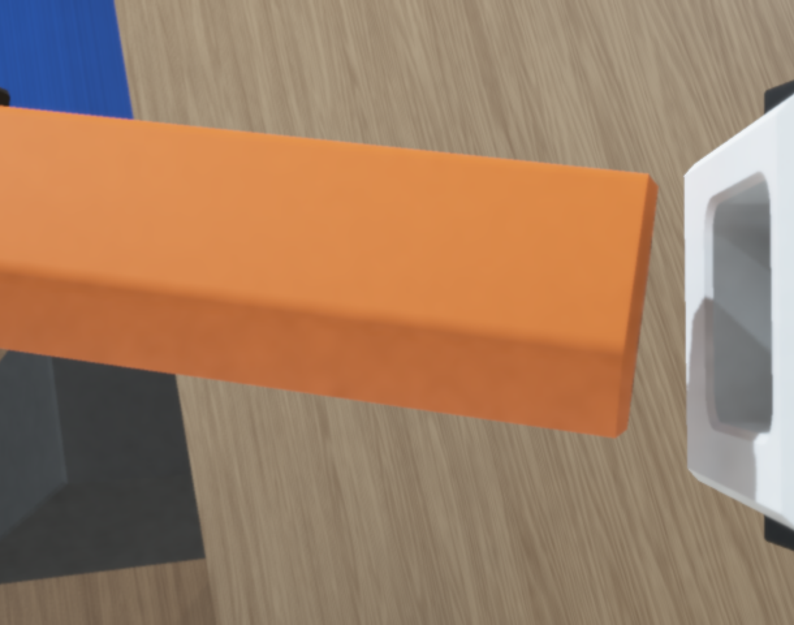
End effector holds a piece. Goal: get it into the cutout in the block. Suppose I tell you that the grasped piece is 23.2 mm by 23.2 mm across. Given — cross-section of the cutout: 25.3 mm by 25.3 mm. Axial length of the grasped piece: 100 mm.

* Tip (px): (642, 312)
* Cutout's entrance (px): (734, 310)
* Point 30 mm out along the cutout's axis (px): (453, 312)
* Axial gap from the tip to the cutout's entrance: 8.9 mm
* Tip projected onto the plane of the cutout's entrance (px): (722, 311)
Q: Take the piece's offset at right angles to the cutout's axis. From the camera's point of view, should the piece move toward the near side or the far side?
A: Toward the near side.
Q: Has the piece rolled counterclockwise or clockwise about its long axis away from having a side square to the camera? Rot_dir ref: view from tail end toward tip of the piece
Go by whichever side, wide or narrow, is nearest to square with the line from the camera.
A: Counterclockwise
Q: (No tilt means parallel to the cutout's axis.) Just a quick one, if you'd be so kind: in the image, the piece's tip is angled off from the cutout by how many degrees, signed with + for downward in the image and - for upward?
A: +8°
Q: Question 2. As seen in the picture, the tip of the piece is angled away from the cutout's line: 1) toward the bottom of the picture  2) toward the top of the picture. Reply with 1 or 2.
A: 1
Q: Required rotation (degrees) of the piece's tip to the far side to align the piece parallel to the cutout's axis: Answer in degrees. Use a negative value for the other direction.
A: 11
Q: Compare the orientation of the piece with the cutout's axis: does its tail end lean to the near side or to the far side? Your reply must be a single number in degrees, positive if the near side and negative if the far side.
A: -11
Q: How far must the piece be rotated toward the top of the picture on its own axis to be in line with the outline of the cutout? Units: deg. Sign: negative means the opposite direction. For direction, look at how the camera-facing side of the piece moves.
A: -25
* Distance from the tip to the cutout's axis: 5.1 mm
